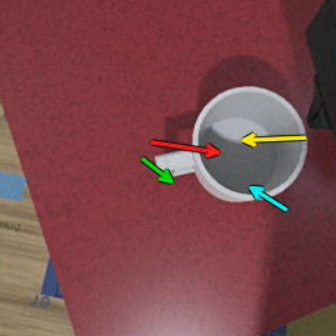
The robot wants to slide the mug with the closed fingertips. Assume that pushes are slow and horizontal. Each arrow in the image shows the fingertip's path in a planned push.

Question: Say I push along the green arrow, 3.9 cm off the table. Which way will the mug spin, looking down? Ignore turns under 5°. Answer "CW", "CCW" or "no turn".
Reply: CCW
